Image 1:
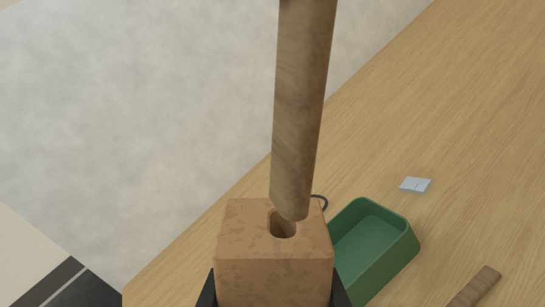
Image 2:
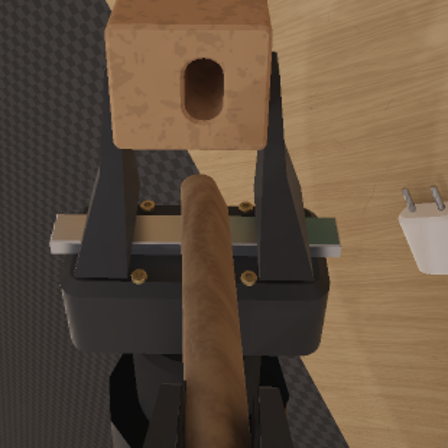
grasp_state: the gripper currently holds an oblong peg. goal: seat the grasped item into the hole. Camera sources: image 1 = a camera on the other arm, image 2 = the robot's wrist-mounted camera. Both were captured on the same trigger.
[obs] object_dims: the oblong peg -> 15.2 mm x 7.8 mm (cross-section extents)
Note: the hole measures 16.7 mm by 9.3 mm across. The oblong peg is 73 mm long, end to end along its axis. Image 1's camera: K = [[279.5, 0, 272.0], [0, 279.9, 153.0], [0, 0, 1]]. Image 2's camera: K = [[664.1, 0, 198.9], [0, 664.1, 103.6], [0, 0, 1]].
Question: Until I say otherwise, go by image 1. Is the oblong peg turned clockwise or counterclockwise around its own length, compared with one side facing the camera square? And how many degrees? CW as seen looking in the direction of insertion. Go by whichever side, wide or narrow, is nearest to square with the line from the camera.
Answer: 27 deg counterclockwise
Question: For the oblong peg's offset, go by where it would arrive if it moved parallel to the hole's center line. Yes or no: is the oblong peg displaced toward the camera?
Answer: Yes
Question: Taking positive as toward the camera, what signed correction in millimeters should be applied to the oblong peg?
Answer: -17 mm
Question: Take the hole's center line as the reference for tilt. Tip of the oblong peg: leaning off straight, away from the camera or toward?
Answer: Away
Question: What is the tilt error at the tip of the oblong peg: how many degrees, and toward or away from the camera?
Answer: 4° away from the camera
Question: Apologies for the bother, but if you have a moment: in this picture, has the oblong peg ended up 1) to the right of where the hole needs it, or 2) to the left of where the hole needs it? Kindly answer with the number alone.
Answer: 1
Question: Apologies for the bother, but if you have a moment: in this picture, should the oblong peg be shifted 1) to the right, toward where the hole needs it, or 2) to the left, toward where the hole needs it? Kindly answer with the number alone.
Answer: 2
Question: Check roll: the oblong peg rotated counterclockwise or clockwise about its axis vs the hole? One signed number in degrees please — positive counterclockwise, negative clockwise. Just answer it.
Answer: +21
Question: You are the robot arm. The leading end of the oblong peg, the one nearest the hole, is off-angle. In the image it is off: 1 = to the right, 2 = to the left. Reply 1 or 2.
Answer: 2
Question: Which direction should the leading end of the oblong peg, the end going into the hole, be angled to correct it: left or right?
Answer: right
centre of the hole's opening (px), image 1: (282, 221)
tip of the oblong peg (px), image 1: (287, 205)
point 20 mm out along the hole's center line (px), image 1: (283, 170)
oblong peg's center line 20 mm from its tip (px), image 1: (293, 138)
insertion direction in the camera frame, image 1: [0.01, 0.92, 0.39]
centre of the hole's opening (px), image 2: (203, 91)
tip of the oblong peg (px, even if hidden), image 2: (204, 197)
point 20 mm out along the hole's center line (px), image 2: (201, 138)
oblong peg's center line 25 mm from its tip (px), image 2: (209, 284)
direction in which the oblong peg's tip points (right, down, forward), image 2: [-0.03, -0.55, 0.83]
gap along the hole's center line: 18 mm
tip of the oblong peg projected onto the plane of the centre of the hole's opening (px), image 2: (206, 152)
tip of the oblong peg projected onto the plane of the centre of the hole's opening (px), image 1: (286, 256)
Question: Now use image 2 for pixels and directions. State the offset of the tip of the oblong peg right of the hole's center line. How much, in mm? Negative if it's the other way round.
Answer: +1
